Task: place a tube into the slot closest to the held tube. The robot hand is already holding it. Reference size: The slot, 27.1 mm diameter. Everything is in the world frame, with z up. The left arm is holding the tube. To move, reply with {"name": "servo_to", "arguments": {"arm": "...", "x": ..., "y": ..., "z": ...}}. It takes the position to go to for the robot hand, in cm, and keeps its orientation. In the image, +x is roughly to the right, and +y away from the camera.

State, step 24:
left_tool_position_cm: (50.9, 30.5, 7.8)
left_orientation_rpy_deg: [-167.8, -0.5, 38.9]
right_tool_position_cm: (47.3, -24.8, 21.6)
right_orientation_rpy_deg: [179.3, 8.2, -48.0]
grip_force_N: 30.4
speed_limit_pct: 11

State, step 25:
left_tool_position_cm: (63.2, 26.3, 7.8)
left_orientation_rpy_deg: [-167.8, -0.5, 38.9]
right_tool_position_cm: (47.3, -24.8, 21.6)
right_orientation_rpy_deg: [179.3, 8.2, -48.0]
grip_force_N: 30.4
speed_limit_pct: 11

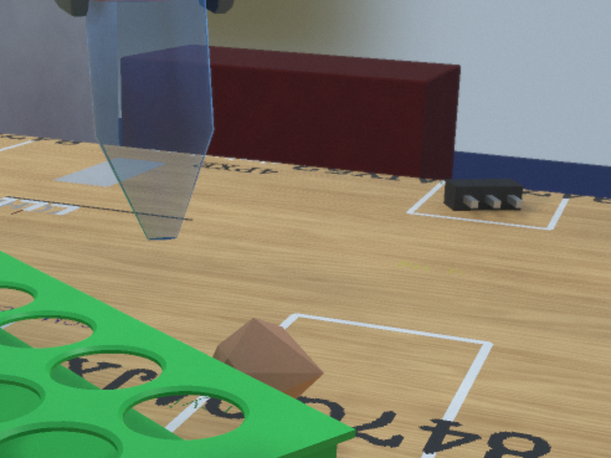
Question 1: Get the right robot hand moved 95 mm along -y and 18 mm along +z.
{"name": "servo_to", "arguments": {"arm": "right", "x": 47.3, "y": -34.3, "z": 23.4}}

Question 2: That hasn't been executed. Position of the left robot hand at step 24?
(50.9, 30.5, 7.8)

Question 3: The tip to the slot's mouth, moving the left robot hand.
{"name": "servo_to", "arguments": {"arm": "left", "x": 63.7, "y": 26.1, "z": 3.9}}
